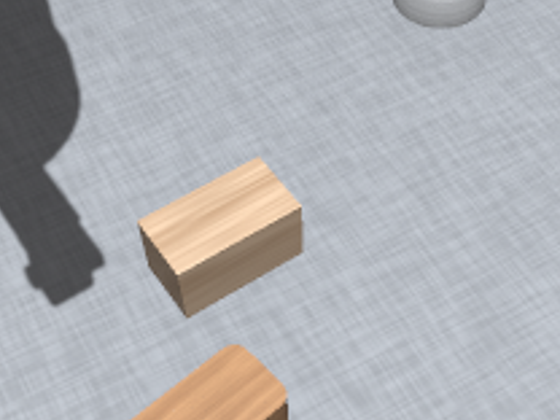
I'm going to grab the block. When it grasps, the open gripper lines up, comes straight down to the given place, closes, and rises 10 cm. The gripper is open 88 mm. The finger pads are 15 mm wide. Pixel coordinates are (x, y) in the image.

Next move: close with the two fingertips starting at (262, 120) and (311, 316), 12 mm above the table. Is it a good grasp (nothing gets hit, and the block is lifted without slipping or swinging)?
Yes.
